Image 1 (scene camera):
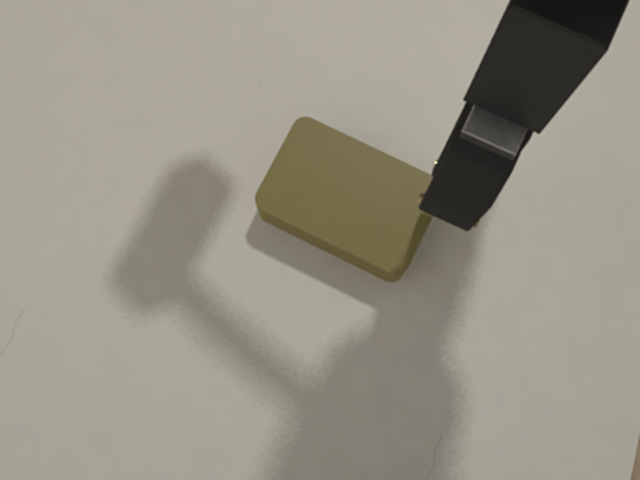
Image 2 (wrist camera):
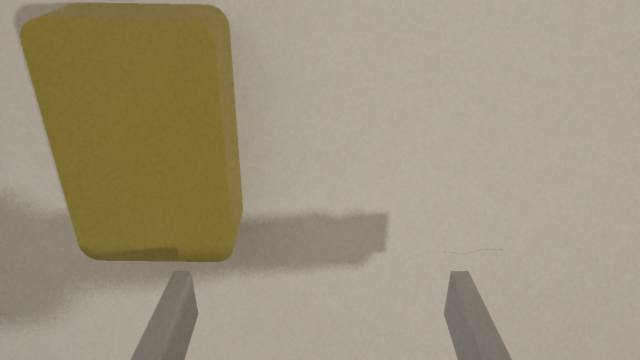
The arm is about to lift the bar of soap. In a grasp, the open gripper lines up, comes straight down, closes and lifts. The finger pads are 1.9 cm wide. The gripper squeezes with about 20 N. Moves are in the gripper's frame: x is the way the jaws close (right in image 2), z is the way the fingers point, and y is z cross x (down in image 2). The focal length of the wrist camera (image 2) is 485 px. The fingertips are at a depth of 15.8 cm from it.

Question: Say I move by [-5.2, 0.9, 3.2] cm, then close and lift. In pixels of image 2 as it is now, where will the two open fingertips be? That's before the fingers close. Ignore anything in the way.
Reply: [82, 254] and [291, 254]

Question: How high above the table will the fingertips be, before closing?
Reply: 0.5 cm

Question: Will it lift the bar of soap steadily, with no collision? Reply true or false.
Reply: false

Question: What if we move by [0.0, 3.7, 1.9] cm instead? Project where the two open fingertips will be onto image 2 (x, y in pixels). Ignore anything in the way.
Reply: [217, 329] and [424, 329]

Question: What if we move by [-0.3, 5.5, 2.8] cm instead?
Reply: [218, 344] and [408, 344]

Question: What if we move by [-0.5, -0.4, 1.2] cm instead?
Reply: [186, 260] and [425, 260]

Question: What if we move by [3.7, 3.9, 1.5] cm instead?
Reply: [310, 341] and [520, 341]

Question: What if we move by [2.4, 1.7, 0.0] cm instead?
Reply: [272, 331] and [511, 331]
